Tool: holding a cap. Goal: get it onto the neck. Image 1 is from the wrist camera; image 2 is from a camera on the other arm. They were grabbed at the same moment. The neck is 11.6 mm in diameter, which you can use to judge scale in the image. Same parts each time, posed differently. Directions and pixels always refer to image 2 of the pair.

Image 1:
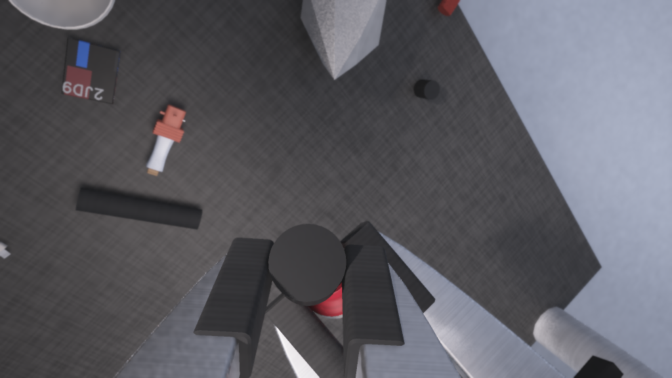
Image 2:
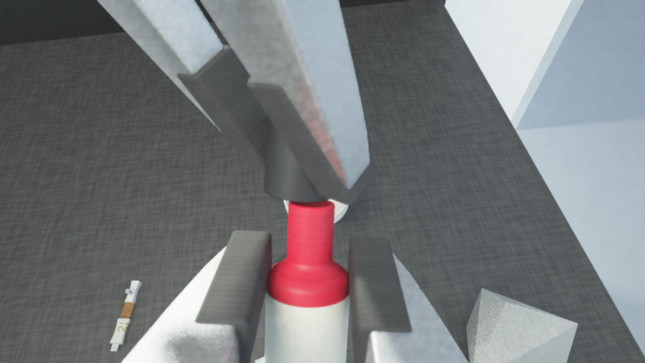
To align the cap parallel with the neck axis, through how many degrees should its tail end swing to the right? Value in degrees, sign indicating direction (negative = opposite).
-4

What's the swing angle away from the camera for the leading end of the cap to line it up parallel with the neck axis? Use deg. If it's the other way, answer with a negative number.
-4

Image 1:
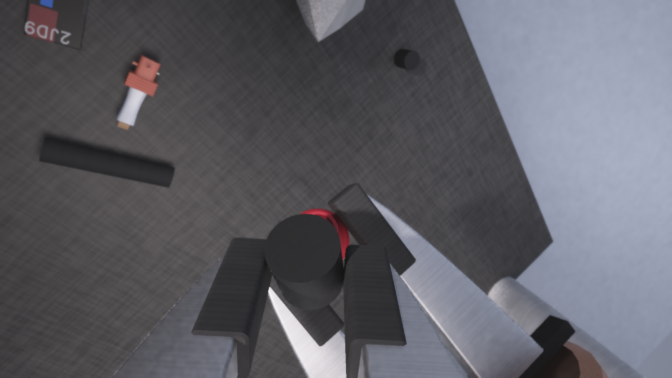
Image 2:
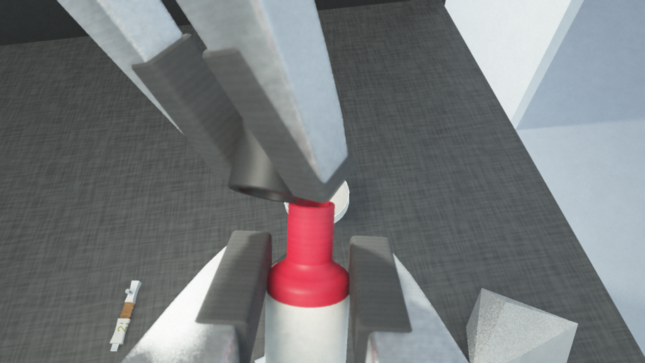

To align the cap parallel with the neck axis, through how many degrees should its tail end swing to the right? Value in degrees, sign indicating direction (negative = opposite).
-9

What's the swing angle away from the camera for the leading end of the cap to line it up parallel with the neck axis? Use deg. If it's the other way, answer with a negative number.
+19
